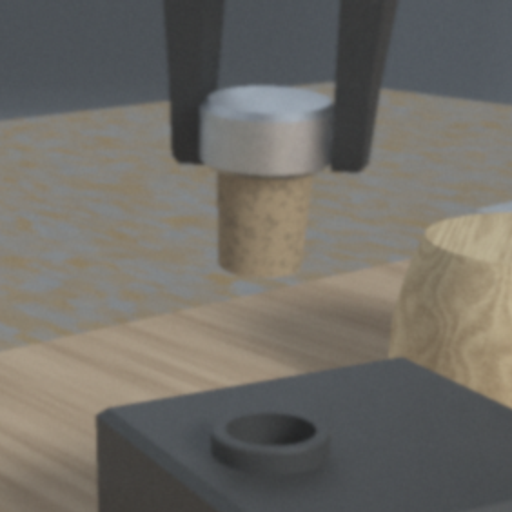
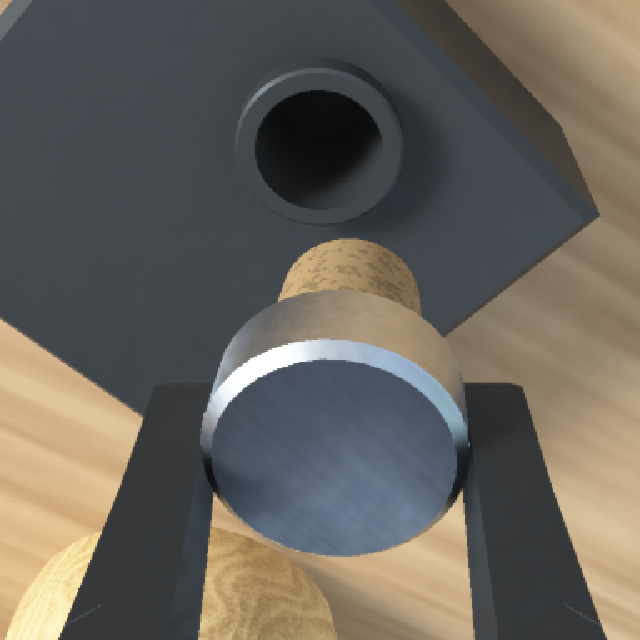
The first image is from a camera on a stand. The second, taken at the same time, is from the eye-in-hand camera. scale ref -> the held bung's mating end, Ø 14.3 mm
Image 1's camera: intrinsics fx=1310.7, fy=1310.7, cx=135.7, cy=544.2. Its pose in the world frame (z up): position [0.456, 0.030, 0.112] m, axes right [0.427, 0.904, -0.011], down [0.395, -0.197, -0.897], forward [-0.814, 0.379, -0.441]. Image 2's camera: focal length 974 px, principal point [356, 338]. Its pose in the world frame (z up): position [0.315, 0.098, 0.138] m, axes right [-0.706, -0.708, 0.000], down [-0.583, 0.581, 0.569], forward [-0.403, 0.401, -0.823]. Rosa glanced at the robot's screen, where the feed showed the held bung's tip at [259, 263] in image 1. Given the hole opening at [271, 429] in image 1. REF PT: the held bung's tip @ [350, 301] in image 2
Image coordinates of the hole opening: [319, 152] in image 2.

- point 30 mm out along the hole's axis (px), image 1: [277, 244]
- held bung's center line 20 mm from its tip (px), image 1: [267, 133]
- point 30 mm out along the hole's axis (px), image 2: [308, 290]
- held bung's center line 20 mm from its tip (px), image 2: [337, 424]
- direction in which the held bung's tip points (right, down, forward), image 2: [0.04, -0.51, 0.86]
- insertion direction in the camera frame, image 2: [0.00, -0.57, 0.82]
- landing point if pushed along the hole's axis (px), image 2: [351, 182]
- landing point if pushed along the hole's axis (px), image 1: [255, 418]

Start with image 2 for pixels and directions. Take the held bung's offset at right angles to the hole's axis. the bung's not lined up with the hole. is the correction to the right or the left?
to the left

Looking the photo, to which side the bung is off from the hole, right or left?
Right

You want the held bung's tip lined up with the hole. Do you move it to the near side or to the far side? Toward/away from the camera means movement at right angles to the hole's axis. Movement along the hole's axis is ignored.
near side

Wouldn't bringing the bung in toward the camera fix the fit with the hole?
Yes

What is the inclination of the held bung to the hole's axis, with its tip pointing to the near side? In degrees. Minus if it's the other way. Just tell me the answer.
-4.0

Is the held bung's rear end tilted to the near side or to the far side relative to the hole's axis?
near side

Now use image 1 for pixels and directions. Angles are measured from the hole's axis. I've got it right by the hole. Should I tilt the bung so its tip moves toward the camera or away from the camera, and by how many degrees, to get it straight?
Tip toward the camera, 4.6°

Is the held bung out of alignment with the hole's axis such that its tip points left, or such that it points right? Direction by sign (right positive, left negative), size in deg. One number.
-1.5
